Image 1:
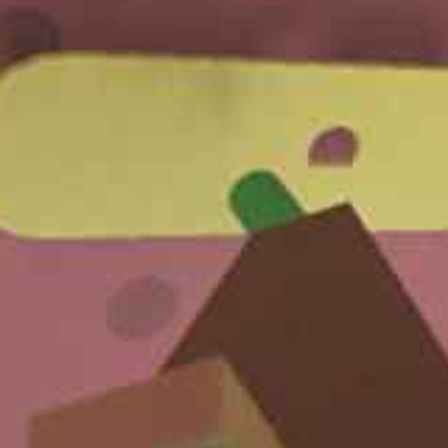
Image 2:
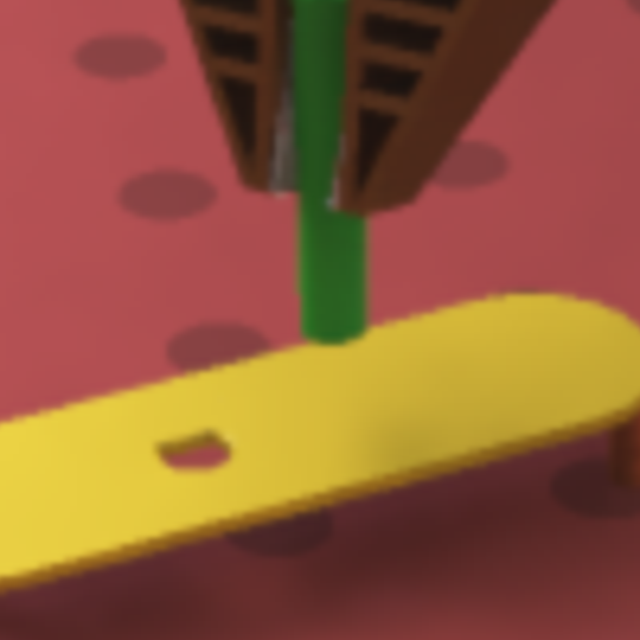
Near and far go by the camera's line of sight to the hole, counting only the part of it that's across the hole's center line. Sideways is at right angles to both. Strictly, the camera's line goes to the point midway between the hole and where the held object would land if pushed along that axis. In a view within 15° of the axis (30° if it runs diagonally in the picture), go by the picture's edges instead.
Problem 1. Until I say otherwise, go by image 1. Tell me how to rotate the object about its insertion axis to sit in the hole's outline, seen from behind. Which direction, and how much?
Clockwise, 38 degrees

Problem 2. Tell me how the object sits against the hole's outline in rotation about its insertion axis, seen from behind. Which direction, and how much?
Counterclockwise, 38 degrees

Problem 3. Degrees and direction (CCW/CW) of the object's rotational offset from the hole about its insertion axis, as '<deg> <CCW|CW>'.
38 CCW

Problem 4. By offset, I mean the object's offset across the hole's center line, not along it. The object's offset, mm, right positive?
-12.0 mm

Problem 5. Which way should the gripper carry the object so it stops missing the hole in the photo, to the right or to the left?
It should carry it to the right.

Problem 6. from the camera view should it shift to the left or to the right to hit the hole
to the right

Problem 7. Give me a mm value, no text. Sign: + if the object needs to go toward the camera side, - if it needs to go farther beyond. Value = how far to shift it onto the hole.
-11.4
